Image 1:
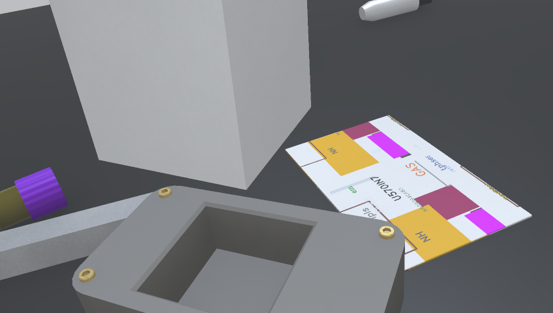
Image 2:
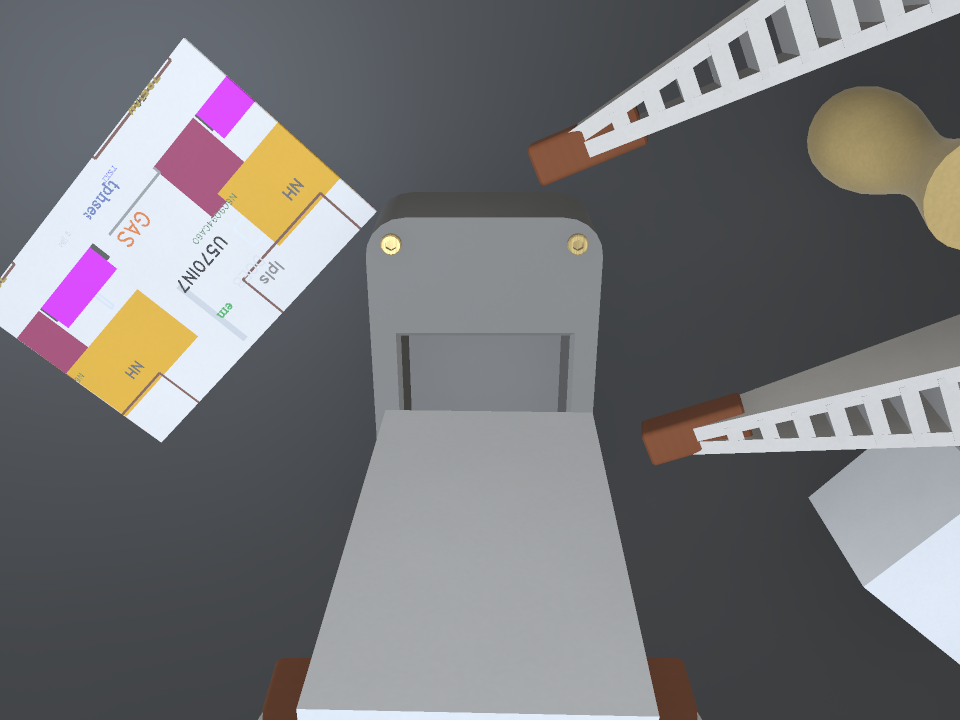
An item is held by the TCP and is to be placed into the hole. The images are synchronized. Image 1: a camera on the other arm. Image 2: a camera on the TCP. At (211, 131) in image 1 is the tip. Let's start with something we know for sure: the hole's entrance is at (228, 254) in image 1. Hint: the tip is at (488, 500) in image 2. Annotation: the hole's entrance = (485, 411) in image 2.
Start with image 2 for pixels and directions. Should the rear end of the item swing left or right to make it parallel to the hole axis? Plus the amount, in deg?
right, 1°
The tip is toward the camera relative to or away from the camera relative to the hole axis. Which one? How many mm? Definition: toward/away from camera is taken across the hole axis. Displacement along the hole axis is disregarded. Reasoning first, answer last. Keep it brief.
Image 2: tip at (488, 500), hole at (485, 411)
Image 1: tip at (211, 131), hole at (228, 254)
Let g be the gap along the axis, d the offset away from image 2's camera, and s the offset to the right in image 2
s ≈ 0.4 mm
In image 2 it looks 16.2 mm out along the axis: 0.48 g + 0.88 d = 16.2
In image 1 it looks 28.3 mm out along the axis: 0.74 g + 0.4 d - 0.54 s = 28.3
Solving: g = 40.5 mm, d = -3.7 mm
Final answer: toward, 3.7 mm
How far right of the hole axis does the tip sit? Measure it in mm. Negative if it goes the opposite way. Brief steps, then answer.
Tip at (488, 500), hole at (485, 411)
Gap along the axis ≈ 40.6 mm
Pushed straight in, it lands at (486, 397)
Its miss has a component of 1.6 px right
Scale that way ≈ 4.39 px/mm
Offset = 1.6 / 4.39 = 0.4 mm
Final answer: 0.4
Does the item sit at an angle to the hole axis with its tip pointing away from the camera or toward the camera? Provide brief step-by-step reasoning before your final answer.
If it were straight, the item would be seen about 35° from end-on
It's seen about 32° from end-on
Its rear end leans 35 - 32 = 3° toward the camera, so its tip points away from the camera
Final answer: away
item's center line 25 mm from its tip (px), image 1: (194, 26)
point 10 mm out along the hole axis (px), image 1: (222, 227)
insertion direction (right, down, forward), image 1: [0.13, 0.83, 0.54]
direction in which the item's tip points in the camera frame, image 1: [0.07, 0.84, 0.53]
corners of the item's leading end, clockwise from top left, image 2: (385, 409), (592, 412), (582, 583), (393, 579)
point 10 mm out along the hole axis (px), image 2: (485, 433)
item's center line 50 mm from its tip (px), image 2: (481, 709)
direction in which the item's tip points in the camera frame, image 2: [0.03, -0.38, 0.92]
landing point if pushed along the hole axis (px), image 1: (240, 257)
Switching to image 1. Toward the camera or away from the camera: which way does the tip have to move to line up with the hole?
away
